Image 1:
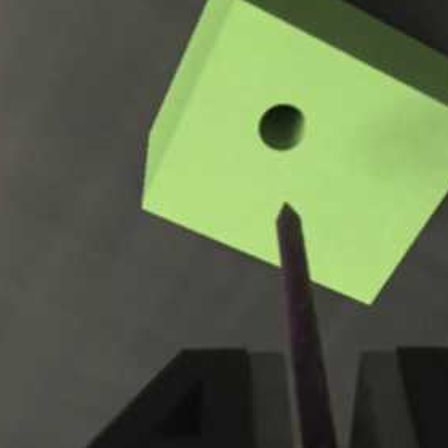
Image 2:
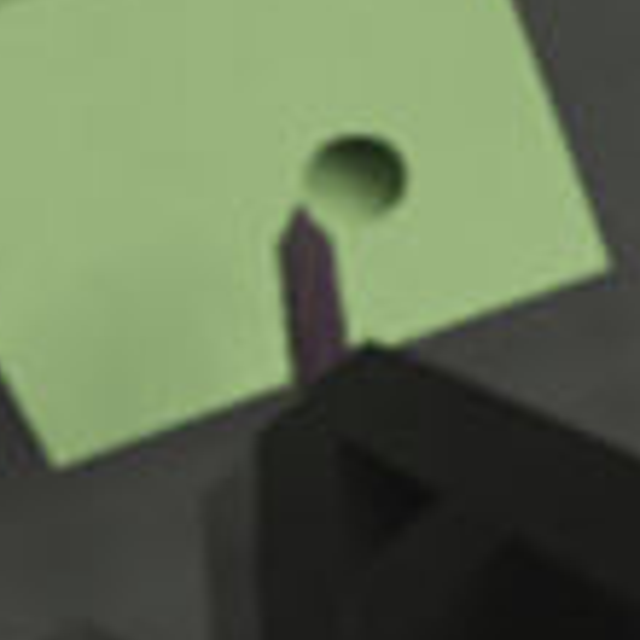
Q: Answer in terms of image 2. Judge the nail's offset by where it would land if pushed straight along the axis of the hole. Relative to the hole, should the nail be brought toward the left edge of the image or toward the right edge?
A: It should be brought toward the right edge.
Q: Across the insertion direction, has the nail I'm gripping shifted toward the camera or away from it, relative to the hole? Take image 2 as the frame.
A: It has shifted toward the camera.
